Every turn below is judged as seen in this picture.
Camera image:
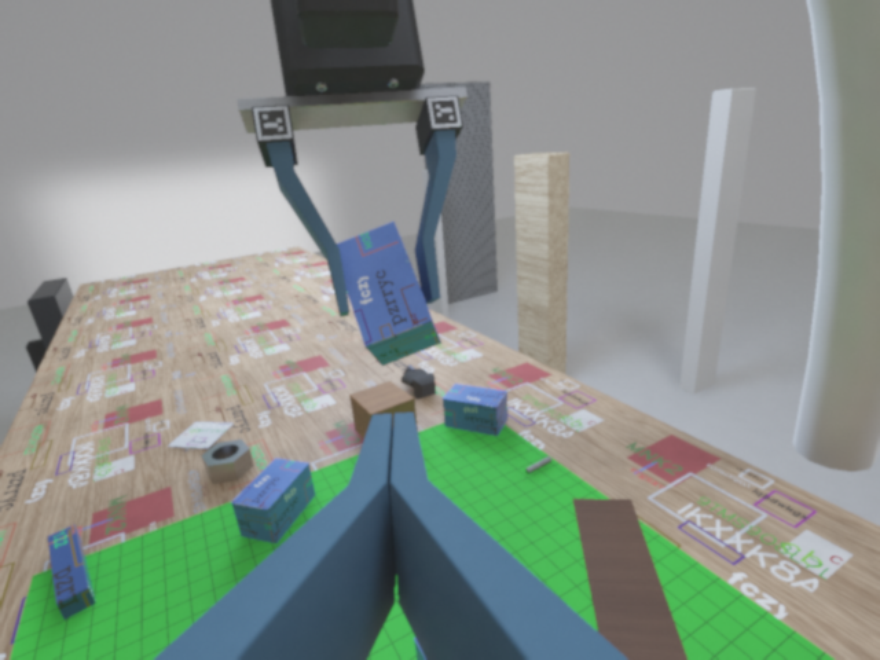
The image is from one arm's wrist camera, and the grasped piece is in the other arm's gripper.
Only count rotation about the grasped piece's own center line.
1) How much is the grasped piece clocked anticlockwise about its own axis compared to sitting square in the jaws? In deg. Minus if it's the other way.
17
